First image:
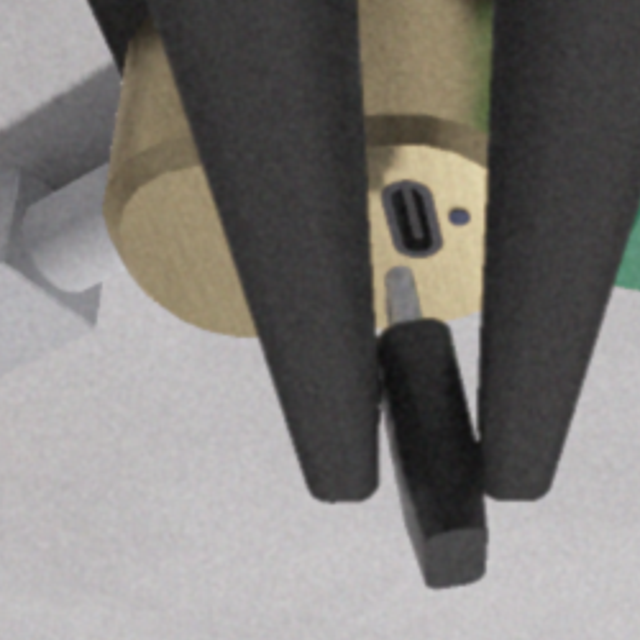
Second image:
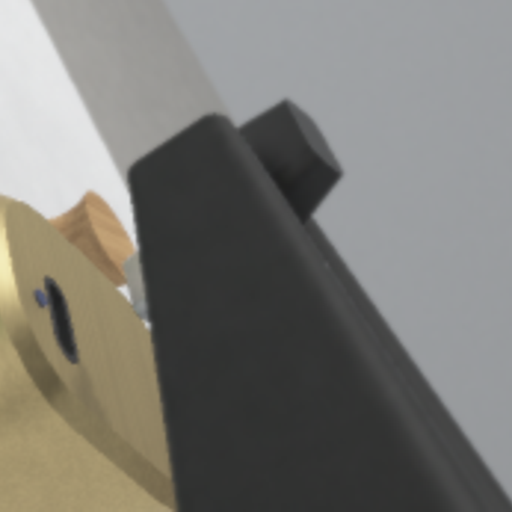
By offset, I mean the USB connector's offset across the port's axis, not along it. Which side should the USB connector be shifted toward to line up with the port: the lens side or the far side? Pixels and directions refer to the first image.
the far side
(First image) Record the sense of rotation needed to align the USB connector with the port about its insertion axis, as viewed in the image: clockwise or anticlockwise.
anticlockwise
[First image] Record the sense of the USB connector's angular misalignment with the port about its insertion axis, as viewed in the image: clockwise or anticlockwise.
clockwise
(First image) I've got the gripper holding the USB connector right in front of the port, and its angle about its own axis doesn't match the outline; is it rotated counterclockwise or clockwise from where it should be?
It's rotated 9° clockwise from where it should be.
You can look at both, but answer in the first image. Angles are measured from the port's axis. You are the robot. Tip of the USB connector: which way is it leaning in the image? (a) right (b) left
b
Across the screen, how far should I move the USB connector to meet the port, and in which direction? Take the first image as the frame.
1.0 mm to the right
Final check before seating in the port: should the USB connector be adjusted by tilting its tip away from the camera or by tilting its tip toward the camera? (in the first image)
It should be adjusted by tilting its tip 2° away from the camera.
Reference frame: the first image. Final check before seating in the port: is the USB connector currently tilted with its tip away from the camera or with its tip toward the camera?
It is tilted with its tip 2° toward the camera.
